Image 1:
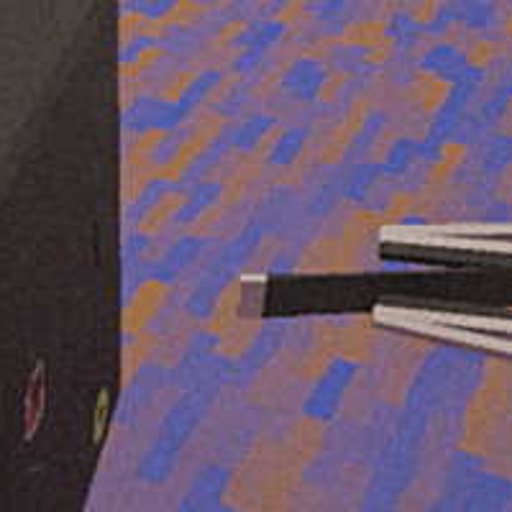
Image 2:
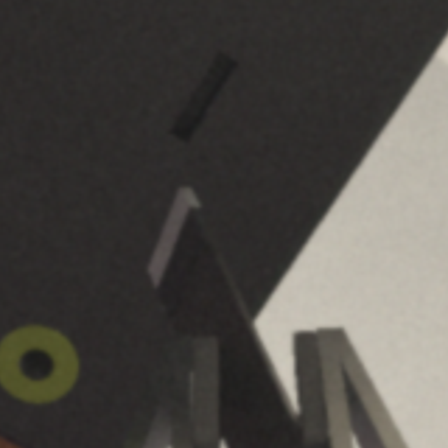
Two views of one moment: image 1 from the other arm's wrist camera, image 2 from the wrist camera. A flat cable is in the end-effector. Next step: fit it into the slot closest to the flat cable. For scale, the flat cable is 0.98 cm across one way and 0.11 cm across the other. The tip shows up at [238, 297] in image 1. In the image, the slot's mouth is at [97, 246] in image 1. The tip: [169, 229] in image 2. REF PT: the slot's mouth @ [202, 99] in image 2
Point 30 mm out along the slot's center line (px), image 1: [277, 270]
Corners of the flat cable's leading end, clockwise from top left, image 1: [240, 275], [241, 280], [237, 319], [236, 314]
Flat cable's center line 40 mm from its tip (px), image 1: [478, 288]
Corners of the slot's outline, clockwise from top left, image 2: [220, 54], [235, 63], [185, 143], [170, 134]
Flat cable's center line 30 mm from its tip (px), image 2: [241, 390]
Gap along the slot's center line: 23.9 mm
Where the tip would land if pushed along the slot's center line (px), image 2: [174, 153]
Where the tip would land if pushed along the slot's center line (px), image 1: [98, 278]
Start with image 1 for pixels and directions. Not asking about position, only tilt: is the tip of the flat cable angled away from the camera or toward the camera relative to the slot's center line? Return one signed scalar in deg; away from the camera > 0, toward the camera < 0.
-13
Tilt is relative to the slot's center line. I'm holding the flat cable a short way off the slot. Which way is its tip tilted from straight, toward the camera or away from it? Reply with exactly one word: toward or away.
toward
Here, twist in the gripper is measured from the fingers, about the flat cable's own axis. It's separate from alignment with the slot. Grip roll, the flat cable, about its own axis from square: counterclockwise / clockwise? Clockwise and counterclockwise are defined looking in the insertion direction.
Clockwise
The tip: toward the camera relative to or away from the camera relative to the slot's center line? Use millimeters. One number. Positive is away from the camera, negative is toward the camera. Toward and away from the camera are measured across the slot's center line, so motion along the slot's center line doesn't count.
4.7
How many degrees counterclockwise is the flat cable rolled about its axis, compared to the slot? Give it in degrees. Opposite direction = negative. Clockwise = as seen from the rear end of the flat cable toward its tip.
11
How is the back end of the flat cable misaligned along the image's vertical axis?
Tilted up
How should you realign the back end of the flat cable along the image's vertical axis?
Tilt it down
